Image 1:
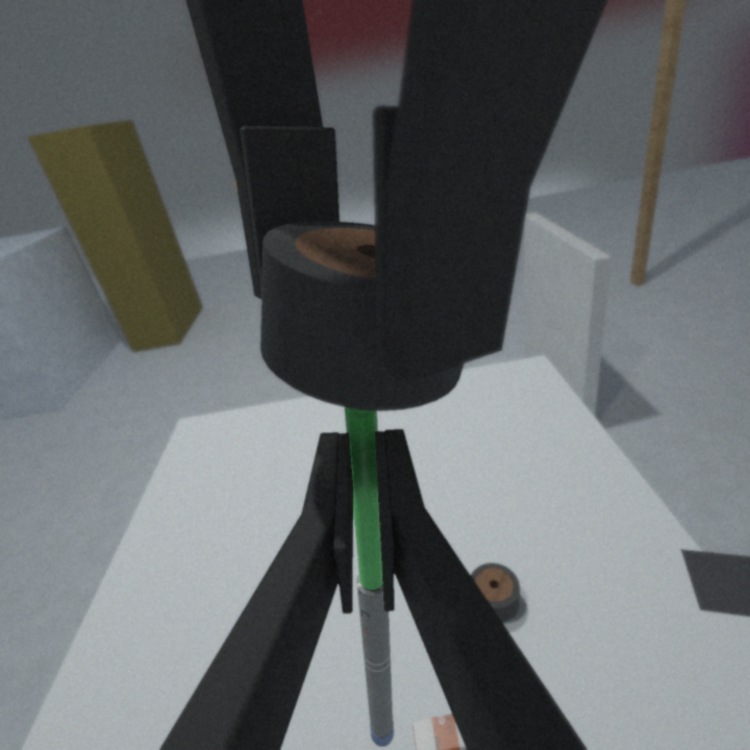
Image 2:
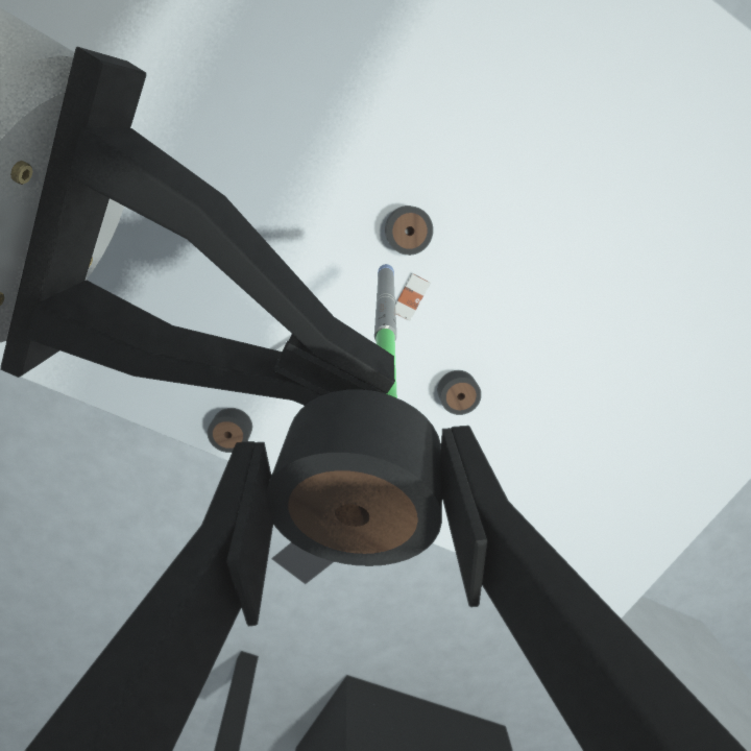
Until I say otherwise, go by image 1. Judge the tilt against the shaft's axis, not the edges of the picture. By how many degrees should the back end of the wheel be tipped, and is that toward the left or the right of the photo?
11°, toward the left.
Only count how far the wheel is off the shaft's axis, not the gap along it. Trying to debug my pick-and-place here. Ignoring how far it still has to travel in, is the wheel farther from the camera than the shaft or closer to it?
Closer
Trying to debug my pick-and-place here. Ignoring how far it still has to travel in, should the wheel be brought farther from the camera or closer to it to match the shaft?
Farther
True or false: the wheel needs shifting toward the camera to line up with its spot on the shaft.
False
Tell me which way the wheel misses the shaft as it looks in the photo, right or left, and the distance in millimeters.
Right, 1.0 millimeters
